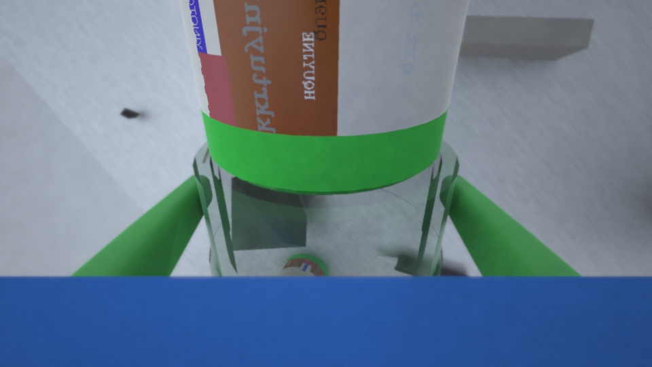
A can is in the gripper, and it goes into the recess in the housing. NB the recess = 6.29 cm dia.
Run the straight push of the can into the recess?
Yes. It's lined up and straight, so guide it straight in.
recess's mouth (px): (326, 146)
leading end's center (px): (324, 142)
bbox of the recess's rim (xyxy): [210, 114, 441, 207]
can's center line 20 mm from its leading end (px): (324, 66)
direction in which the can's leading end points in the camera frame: [0.00, 0.87, 0.49]
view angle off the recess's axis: 67 deg
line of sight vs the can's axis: 68 deg
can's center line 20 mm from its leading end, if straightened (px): (324, 66)
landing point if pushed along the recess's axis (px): (324, 147)
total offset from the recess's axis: 0.6 mm
